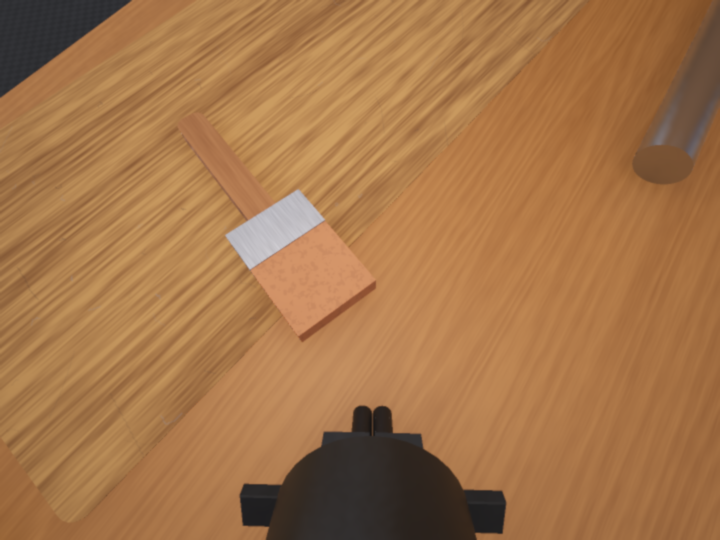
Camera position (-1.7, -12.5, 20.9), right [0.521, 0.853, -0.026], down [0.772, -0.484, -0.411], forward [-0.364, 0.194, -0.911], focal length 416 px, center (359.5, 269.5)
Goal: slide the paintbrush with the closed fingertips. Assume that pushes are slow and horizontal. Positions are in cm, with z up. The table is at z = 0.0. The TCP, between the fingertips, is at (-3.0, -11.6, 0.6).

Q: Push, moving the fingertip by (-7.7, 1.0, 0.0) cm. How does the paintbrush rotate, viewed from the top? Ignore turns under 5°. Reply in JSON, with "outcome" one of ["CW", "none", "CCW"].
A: {"outcome": "none"}

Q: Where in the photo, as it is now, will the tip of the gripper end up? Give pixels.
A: (311, 279)
